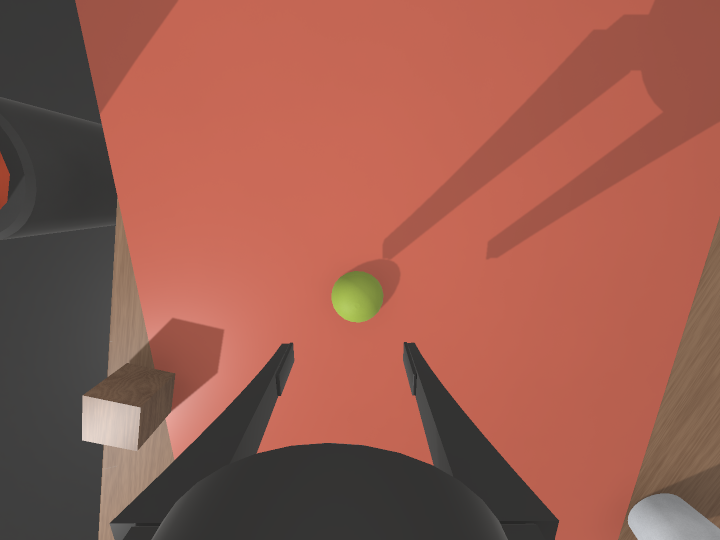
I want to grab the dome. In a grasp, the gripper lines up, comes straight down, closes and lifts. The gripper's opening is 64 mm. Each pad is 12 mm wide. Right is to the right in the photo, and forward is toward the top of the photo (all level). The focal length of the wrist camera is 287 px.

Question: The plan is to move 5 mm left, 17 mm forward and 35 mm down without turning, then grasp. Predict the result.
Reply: It slips out of the fingers as they lift.

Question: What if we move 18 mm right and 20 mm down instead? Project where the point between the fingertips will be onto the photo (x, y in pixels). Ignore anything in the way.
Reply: (377, 334)

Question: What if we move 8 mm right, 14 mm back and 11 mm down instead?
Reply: (362, 361)

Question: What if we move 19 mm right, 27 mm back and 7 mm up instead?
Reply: (381, 398)

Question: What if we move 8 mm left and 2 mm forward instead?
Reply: (334, 348)

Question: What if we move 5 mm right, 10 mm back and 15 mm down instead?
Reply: (357, 352)

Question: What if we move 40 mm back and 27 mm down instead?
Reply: (350, 381)
